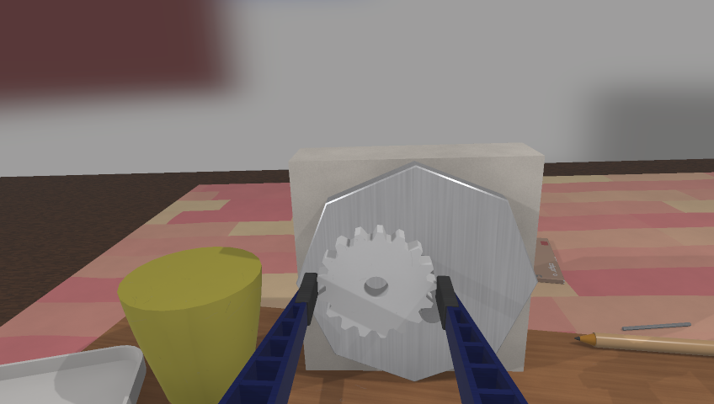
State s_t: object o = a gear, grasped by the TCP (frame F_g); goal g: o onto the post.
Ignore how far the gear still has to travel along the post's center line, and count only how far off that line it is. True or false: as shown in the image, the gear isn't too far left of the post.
False

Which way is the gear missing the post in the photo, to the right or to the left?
It's missing it to the left.

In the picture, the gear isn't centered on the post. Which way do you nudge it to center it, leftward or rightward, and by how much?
Rightward, 25 mm

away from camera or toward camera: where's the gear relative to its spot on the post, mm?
toward camera, 23 mm

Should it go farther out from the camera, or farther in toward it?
Farther out from the camera, 23 mm.

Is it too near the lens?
Yes
